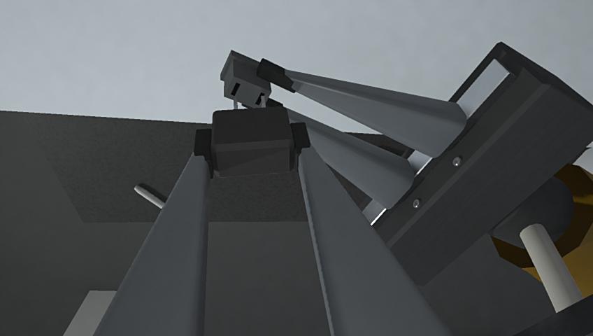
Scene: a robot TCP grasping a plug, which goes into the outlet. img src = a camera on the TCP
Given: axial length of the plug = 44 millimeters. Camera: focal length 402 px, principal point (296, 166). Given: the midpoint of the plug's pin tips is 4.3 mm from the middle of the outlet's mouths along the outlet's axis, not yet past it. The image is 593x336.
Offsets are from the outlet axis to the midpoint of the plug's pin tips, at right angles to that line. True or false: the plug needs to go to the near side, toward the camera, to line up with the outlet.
True
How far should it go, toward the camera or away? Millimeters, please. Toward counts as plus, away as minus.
+2 mm
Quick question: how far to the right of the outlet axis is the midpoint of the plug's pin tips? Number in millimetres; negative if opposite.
0
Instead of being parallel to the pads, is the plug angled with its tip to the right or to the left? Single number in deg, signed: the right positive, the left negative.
0
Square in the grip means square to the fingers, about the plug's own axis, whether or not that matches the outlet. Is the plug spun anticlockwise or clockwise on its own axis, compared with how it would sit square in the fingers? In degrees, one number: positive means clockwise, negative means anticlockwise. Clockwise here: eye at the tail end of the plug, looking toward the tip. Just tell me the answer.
0
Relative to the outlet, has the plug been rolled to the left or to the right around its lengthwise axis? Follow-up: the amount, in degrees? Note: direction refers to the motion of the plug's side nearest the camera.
left, 28°
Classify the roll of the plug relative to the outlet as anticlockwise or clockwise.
anticlockwise
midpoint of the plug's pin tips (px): (249, 102)
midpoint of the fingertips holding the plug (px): (251, 134)
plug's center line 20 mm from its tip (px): (251, 126)
